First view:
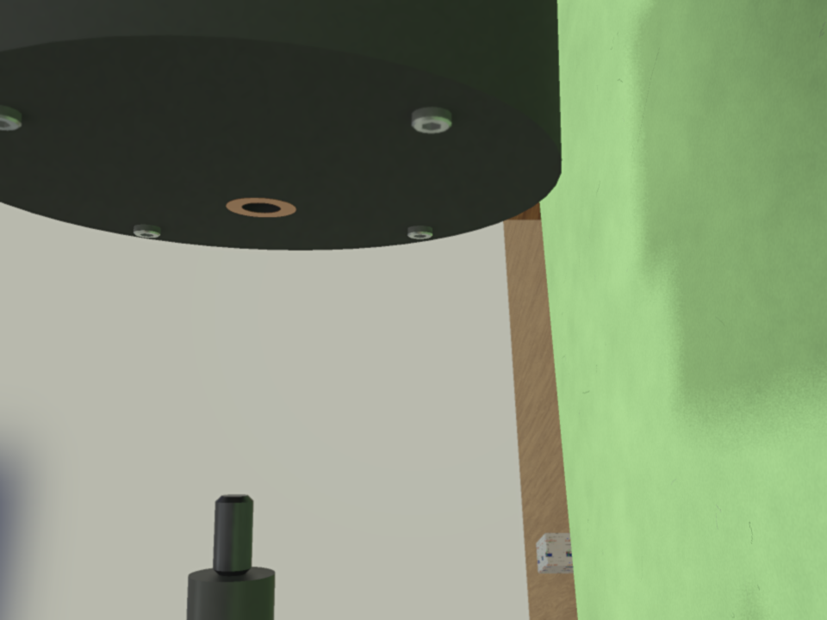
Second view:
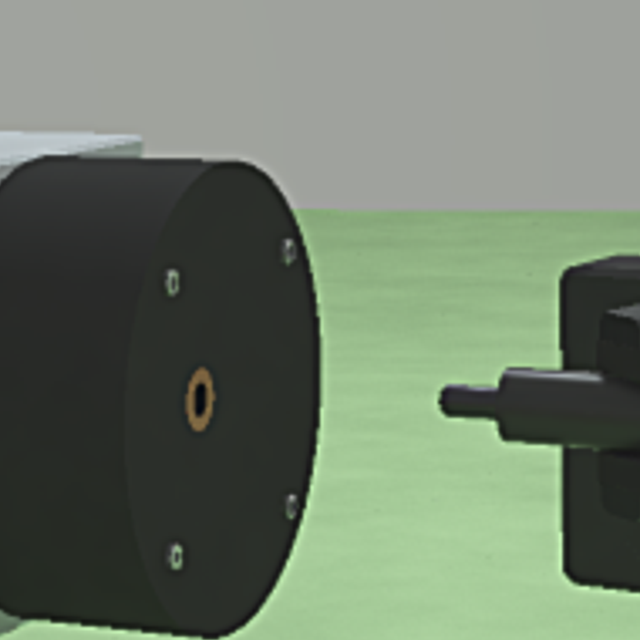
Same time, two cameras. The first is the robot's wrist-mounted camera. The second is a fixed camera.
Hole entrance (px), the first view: [261, 207]
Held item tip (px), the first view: [234, 495]
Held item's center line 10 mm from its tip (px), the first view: [232, 566]
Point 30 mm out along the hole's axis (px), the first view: [255, 404]
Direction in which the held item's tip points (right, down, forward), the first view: [0.00, -0.99, 0.14]
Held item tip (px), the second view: [442, 400]
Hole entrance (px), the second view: [200, 399]
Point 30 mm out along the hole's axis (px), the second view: [366, 411]
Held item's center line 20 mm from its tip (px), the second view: [562, 408]
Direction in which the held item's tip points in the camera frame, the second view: [-0.85, -0.02, 0.52]
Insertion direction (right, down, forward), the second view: [-0.85, -0.02, 0.52]
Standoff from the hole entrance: 43.1 mm
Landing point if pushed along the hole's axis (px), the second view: [200, 384]
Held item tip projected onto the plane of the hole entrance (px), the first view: [243, 207]
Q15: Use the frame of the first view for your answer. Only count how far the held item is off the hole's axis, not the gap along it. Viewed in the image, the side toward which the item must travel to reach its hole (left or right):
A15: Right
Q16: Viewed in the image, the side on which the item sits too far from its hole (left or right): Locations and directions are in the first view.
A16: Left
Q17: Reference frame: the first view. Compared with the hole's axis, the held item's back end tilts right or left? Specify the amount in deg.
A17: 0°
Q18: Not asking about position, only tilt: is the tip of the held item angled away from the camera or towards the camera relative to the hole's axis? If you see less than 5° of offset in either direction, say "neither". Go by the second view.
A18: neither
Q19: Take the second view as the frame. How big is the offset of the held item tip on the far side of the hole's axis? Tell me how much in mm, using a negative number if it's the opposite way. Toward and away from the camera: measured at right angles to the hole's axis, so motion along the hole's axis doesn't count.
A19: -0.3
